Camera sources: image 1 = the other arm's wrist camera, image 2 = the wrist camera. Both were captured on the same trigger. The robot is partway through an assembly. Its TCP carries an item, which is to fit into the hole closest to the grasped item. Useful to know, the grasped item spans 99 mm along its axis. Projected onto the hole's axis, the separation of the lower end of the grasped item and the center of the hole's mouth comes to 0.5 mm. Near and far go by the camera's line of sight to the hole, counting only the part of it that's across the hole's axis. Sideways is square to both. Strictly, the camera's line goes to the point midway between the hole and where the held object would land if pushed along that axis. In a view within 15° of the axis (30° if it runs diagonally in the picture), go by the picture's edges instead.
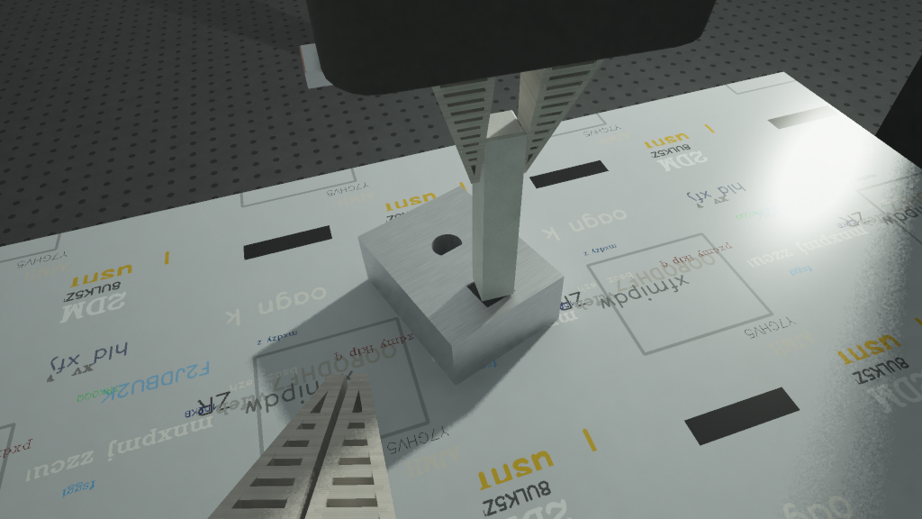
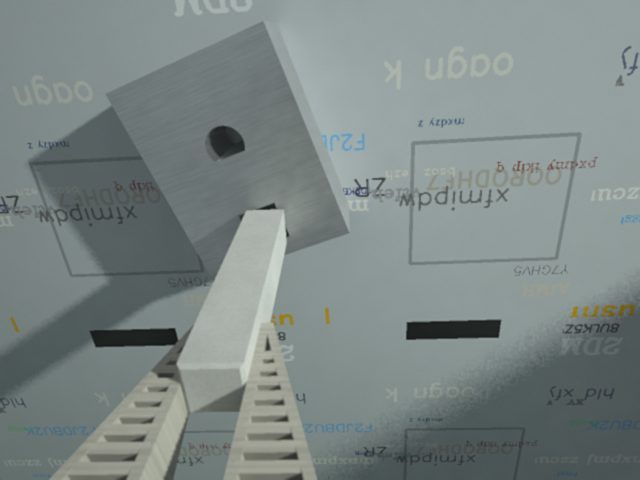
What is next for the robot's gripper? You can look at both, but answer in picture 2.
Twist the item 20° counterclockwise, as seen from its back end. Move the item 1.0 mm left and 1.0 mm away from the camera. Then slide it straight in.

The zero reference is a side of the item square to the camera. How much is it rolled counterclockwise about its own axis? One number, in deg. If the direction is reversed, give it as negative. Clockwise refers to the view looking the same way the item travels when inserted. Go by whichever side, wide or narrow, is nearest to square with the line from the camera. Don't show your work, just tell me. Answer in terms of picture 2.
21
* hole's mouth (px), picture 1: (490, 288)
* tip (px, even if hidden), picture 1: (492, 286)
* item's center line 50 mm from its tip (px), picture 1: (495, 215)
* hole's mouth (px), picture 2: (264, 226)
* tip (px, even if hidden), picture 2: (267, 225)
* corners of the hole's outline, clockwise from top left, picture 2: (239, 216), (273, 203), (289, 236), (255, 248)
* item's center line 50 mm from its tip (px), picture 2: (248, 285)
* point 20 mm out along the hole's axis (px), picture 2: (256, 245)
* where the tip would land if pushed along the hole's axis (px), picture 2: (267, 225)
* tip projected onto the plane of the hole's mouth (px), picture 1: (492, 287)
